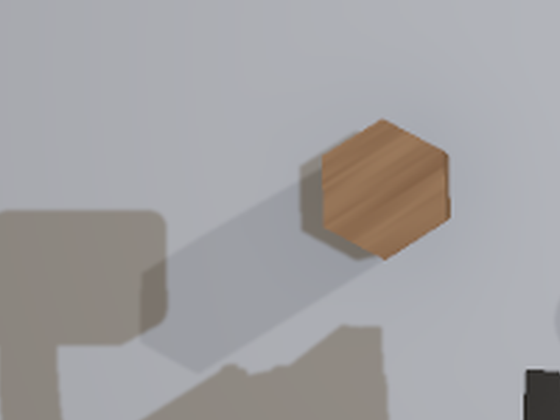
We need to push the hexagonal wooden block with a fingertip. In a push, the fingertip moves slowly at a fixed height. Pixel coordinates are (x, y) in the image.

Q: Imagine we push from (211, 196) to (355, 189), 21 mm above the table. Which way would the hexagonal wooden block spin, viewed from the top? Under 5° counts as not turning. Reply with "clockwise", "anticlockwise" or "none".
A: none
